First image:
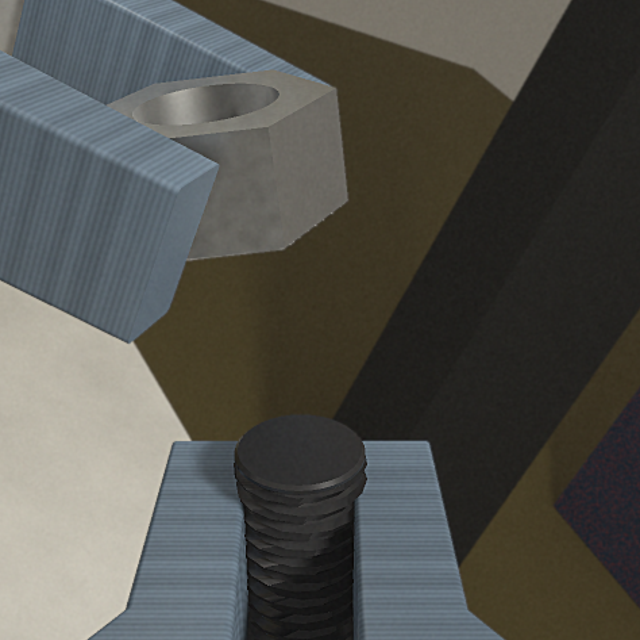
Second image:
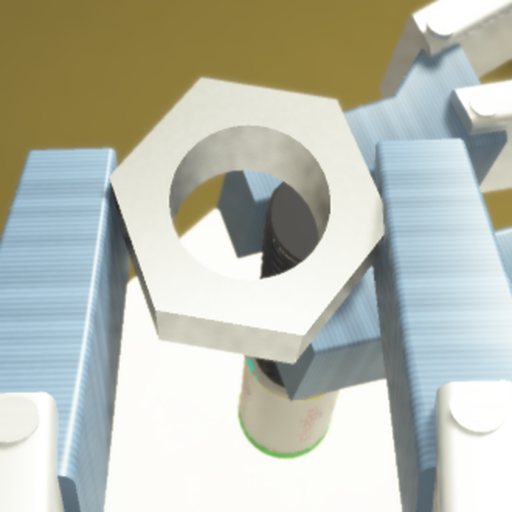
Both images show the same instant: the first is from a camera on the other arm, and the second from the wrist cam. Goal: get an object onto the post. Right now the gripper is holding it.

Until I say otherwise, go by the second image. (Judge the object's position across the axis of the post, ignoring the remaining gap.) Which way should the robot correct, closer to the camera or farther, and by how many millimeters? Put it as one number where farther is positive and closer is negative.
+15 mm
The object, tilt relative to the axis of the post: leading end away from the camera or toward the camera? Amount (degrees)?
away, 6.6 deg
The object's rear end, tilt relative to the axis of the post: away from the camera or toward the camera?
toward
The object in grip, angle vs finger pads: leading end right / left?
left
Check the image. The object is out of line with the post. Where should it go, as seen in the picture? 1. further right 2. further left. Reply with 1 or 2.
1
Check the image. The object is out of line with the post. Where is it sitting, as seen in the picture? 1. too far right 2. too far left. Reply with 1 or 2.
2
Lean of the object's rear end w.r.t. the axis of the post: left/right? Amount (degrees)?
right, 1.2 deg
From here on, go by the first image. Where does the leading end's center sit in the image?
(224, 216)
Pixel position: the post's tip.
(299, 448)
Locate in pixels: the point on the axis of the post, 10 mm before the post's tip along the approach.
(298, 374)
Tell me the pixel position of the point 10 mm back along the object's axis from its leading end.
(210, 134)
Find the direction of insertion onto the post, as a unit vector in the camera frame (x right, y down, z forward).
[0.00, 0.86, 0.50]
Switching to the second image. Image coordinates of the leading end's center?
(245, 239)
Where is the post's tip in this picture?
(325, 215)
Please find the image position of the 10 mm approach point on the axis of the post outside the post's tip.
(331, 182)
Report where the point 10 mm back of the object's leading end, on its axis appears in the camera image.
(248, 211)
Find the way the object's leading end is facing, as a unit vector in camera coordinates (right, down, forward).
[-0.04, 0.45, 0.89]
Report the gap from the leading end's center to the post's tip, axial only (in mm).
23 mm
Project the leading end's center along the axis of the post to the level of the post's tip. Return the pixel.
(239, 312)
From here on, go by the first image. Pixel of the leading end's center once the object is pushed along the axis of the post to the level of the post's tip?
(232, 379)
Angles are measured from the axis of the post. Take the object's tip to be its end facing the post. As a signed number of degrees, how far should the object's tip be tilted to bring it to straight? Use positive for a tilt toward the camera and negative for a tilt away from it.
-2.5°
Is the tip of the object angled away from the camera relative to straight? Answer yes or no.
no
